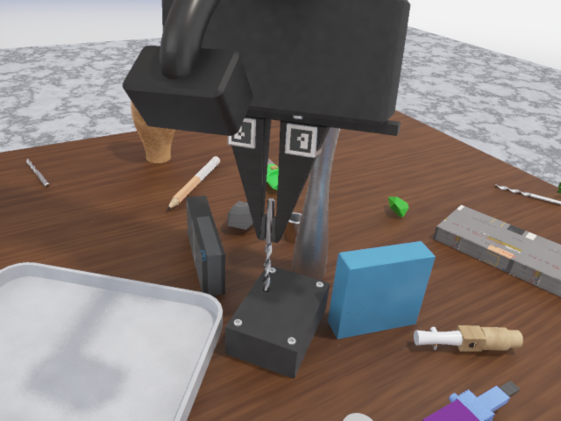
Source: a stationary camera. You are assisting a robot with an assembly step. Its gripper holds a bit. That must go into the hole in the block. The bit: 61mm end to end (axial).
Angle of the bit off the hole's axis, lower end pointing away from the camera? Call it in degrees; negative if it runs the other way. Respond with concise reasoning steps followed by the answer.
If it were straight, the bit would be seen about 49° from end-on
It's seen about 59° from end-on
Its tail end leans 59 - 49 = 10° away from the camera, so its lower end points towards the camera
Answer: -10

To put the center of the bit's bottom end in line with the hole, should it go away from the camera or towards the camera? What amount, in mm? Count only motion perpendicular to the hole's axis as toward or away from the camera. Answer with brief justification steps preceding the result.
Lower end at [265, 289], hole at [266, 289]
Gap along the axis ≈ 2.6 mm
Pushed straight in, it lands at [265, 292]
Its miss has a component of 3.8 px towards the camera
Scale that way ≈ 1.05 px/mm
Offset = 3.8 / 1.05 = 3.6 mm
Answer: Away, 3.6 mm
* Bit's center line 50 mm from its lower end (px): [270, 216]
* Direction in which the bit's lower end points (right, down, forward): [-0.06, 0.93, 0.36]
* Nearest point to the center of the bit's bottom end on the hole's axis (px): [266, 286]
